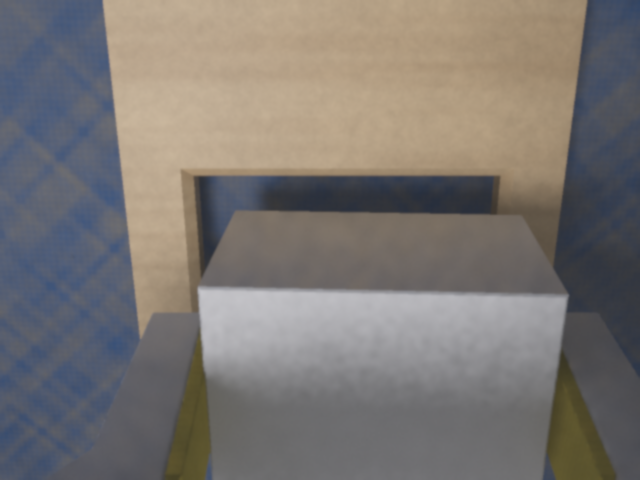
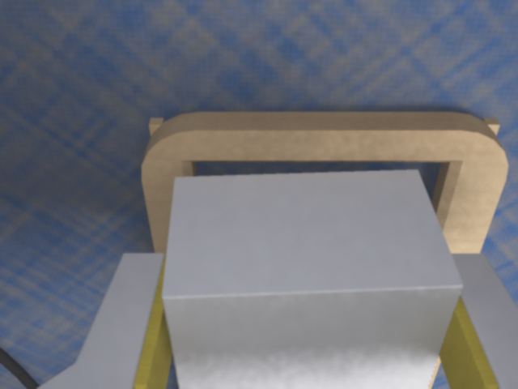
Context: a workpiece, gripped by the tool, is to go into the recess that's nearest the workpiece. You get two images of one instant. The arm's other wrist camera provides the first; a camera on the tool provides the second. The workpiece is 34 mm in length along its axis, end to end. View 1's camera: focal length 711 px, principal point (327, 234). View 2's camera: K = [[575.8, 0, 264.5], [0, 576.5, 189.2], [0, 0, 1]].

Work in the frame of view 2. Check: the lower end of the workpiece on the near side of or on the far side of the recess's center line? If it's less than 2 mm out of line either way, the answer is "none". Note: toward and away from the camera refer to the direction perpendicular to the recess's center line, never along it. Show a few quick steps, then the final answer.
View 2: leading end at (294, 231), recess at (316, 233)
View 1: leading end at (374, 299), recess at (346, 278)
Let g be the gap along the axis, d the offset away from view 2's camera, and s the offset to the right in view 2
s ≈ -5.3 mm
In view 2 it looks -0.9 mm out along the axis: 0.71 g + 0.7 d + 0.02 s = -0.9
In view 1 it looks 4.4 mm out along the axis: 0.43 g - 0.9 d + 0.03 s = 4.4
Solving: g = 2.6 mm, d = -3.8 mm
=> near side
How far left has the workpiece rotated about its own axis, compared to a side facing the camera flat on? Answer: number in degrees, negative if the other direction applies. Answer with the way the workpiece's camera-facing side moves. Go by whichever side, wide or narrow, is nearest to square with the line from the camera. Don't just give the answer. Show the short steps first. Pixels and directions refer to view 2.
Across its leading end, its midline runs from (182, 235) to (404, 227)
Square to the camera, that would run from (184, 244) to (405, 218)
So it's rolled about 7° right
=> -7
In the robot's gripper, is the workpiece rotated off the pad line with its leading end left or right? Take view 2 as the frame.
left
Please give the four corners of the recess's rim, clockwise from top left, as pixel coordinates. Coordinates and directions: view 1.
(191, 178), (502, 178), (484, 369), (205, 369)
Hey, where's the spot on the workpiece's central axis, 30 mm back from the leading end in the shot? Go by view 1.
(377, 384)
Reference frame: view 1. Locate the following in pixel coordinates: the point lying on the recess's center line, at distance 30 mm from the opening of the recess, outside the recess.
(350, 357)
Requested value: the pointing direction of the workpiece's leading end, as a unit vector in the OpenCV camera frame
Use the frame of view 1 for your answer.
[0.05, -0.37, 0.93]
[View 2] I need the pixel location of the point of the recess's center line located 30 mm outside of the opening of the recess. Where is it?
(325, 334)
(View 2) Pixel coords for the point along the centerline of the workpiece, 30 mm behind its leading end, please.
(307, 335)
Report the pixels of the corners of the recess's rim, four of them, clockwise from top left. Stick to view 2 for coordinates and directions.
(190, 167), (452, 167), (419, 287), (203, 287)
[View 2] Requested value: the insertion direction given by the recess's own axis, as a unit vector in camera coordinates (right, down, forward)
[0.00, -0.66, 0.75]
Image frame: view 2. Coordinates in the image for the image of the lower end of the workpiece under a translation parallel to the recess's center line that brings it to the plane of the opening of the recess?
(294, 223)
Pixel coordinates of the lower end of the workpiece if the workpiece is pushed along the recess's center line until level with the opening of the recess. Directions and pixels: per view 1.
(374, 293)
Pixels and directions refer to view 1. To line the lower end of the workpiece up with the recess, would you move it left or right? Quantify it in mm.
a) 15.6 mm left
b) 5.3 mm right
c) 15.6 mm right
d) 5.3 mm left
d
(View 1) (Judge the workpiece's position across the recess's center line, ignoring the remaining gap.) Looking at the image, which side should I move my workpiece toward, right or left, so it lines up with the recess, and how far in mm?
Left, 5.3 mm
